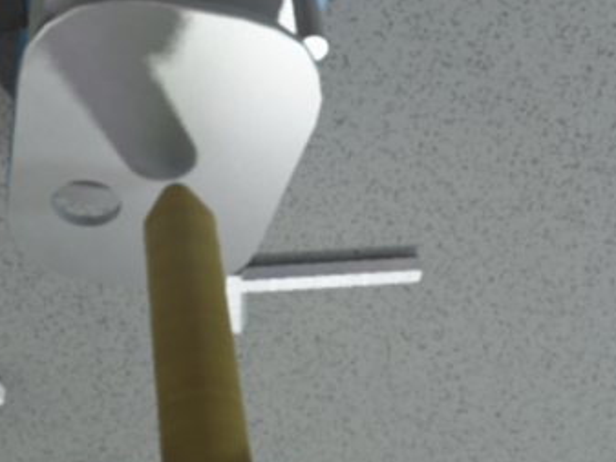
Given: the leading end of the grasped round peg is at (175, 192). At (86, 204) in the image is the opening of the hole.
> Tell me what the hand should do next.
Tilt the grasped round peg's rear end 5 deg to the left, pivoting on its leading end. Shift the grasped round peg 18 mm to the left and 9 mm away from the viewer. Then push it straight in.
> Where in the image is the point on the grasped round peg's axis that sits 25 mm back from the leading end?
(187, 297)
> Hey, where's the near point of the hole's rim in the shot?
(86, 180)
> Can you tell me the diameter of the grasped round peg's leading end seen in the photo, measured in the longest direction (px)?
29 px
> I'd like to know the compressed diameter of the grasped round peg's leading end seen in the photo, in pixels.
19 px
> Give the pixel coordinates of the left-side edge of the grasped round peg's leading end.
(161, 192)
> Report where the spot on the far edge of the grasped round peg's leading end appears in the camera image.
(174, 202)
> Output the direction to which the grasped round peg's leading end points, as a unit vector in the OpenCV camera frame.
[-0.08, -0.77, 0.63]
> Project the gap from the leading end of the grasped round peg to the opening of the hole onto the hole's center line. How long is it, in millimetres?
4 mm
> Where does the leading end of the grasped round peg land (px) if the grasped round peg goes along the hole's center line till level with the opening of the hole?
(175, 177)
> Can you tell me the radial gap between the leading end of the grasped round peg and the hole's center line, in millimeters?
20 mm
